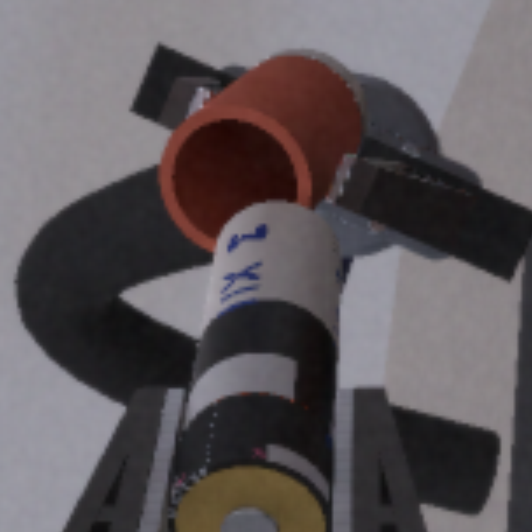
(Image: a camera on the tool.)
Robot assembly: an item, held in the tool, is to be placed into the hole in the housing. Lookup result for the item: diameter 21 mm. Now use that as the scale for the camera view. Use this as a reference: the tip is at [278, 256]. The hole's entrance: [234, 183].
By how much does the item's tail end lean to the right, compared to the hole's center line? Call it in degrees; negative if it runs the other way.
11.5
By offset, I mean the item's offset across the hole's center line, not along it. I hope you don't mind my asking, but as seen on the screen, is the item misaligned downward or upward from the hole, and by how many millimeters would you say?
Downward, 11 mm
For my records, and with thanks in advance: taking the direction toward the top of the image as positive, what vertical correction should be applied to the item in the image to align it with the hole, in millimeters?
+11 mm
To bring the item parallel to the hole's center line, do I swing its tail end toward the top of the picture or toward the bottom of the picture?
up
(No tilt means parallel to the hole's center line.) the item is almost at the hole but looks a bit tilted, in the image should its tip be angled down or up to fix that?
its tip should be angled down.
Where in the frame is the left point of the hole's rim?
[172, 179]
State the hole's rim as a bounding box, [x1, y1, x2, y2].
[172, 119, 297, 245]
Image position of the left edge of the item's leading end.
[215, 258]
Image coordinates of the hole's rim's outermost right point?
[297, 187]
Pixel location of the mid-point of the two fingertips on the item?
[261, 414]
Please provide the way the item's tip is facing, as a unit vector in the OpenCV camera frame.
[0.03, -0.55, 0.83]
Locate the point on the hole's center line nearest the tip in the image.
[227, 190]
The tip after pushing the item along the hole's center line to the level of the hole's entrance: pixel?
[284, 248]
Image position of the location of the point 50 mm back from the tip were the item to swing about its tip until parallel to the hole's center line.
[184, 376]
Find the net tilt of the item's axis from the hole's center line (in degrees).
15.1 degrees
